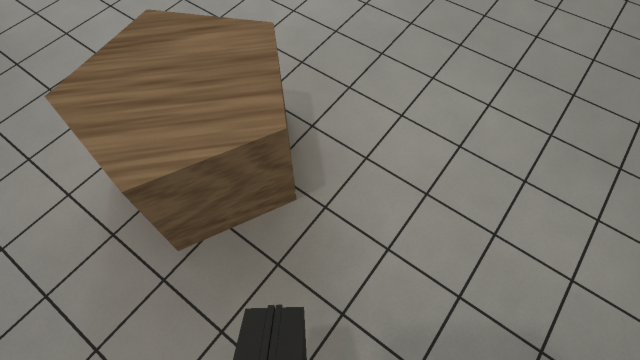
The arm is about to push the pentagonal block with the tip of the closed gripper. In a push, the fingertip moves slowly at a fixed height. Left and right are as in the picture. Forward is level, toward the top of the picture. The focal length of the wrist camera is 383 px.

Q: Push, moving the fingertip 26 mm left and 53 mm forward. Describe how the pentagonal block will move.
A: It slides along with almost no turn.
